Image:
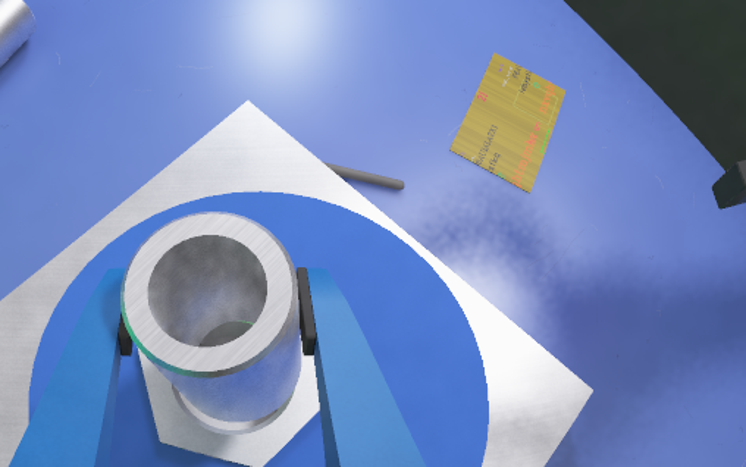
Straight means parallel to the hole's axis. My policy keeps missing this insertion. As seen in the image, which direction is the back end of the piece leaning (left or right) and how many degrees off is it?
Left, 9 degrees
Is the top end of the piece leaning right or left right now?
Left
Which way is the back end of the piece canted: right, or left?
It's canted left.
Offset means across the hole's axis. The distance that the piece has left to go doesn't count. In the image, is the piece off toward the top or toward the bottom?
Bottom
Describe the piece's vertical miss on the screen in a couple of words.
Too far down
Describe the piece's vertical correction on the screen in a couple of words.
Move it up
